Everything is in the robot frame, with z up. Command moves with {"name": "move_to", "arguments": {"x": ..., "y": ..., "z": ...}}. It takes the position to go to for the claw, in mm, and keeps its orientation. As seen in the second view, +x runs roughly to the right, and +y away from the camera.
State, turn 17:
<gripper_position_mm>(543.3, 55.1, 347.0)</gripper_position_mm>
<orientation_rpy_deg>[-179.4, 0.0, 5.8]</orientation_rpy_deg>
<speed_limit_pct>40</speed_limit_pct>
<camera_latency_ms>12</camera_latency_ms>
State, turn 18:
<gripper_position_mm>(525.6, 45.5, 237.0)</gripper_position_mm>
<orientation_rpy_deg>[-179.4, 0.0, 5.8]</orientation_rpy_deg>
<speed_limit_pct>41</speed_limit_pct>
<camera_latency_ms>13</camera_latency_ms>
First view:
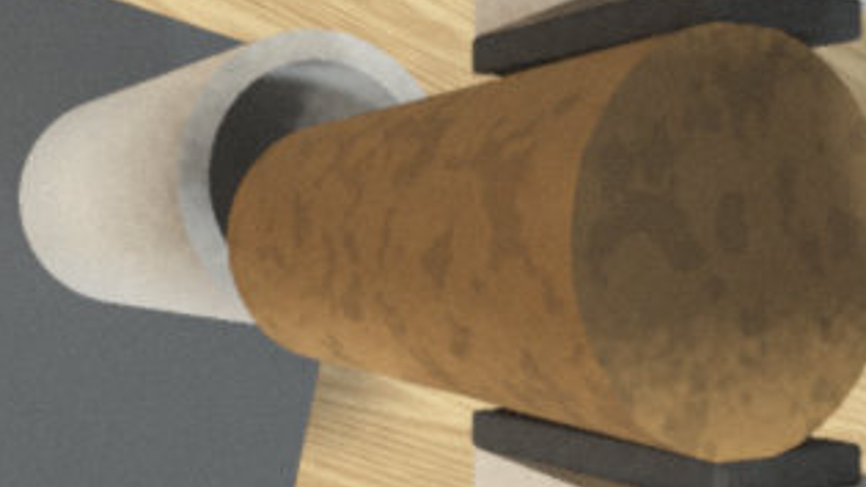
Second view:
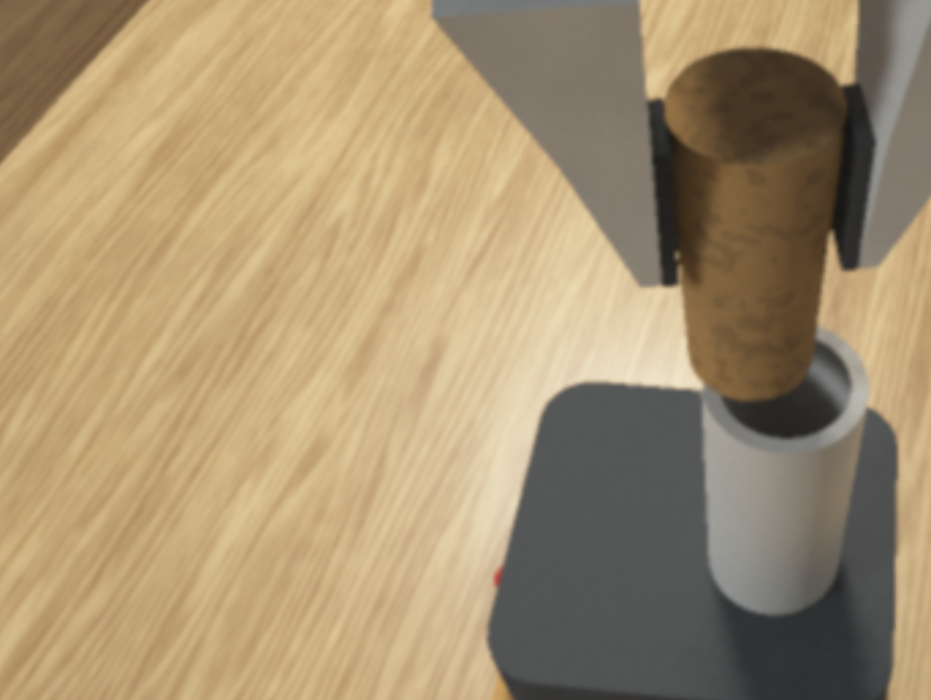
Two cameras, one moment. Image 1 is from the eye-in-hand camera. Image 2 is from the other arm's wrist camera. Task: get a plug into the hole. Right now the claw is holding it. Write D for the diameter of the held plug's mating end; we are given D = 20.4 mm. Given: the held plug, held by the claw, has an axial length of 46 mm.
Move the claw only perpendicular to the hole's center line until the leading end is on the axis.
{"name": "move_to", "arguments": {"x": 531.2, "y": 44.2, "z": 237.0}}
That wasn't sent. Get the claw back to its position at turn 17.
{"name": "move_to", "arguments": {"x": 543.3, "y": 55.1, "z": 347.0}}
